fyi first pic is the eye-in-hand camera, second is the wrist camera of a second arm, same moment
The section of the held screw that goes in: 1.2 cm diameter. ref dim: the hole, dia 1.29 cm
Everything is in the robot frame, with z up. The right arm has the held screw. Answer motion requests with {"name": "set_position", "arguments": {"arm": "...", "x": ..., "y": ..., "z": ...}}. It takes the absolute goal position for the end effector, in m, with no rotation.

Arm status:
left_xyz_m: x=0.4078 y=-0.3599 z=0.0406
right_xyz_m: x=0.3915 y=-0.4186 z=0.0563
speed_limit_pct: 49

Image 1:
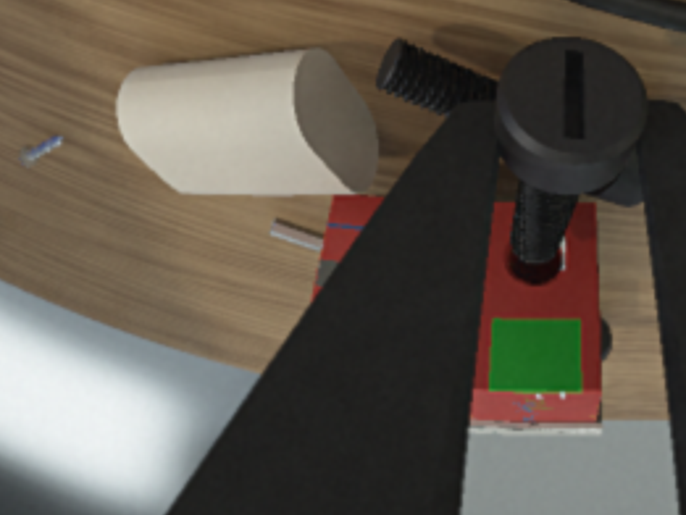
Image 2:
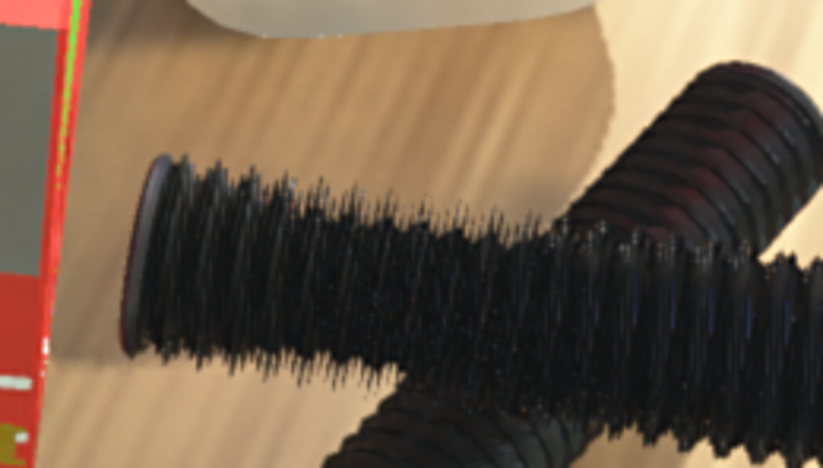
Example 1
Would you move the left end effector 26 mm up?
{"name": "set_position", "arguments": {"arm": "left", "x": 0.4078, "y": -0.3599, "z": 0.0666}}
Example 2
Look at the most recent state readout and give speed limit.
49%
